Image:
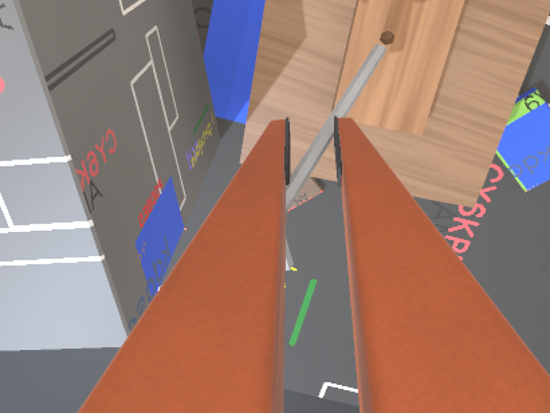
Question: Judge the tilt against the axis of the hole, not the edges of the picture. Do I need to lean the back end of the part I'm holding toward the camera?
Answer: Yes.
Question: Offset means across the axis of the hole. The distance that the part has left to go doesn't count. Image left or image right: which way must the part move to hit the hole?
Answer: Image right
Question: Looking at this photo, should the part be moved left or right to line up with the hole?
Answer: It should be moved right.
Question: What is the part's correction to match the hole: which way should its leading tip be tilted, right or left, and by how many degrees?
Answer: Left, 32 degrees
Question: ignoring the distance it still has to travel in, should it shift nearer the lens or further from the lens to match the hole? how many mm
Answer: nearer the lens, 1 mm
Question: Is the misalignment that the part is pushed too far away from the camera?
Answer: Yes
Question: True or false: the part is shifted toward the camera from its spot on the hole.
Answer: False
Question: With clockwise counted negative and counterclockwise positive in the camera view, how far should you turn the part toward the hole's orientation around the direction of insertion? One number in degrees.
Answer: -11°
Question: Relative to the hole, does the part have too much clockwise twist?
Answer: No.
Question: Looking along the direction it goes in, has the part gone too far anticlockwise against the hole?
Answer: Yes
